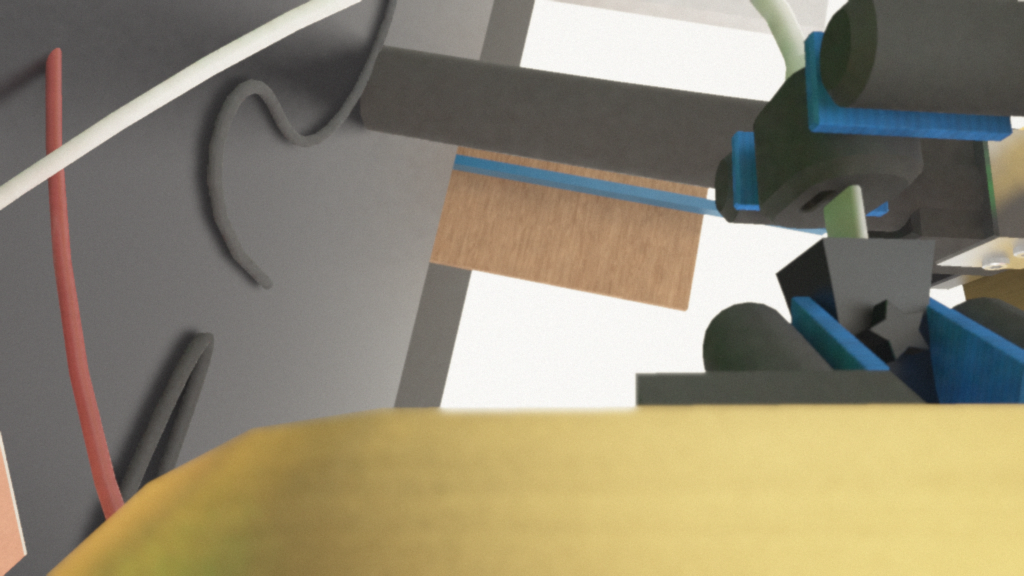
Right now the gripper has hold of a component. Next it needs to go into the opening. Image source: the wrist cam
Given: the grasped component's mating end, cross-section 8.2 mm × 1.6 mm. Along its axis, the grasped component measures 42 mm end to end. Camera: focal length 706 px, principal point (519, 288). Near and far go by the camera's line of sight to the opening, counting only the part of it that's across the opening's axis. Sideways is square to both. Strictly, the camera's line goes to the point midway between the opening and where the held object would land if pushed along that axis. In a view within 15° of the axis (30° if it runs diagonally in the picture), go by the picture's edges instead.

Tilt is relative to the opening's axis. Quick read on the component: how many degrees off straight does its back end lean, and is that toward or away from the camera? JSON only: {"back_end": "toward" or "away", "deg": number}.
{"back_end": "toward", "deg": 3}
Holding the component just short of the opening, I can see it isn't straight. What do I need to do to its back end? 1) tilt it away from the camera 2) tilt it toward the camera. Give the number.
1
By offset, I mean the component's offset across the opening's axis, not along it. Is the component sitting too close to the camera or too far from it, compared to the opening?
Too close
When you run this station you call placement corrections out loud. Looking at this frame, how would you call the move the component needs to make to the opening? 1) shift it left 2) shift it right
1
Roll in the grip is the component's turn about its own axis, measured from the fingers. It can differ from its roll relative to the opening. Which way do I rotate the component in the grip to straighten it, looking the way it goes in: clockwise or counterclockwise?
counterclockwise
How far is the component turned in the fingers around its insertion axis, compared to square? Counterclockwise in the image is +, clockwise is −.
-9°
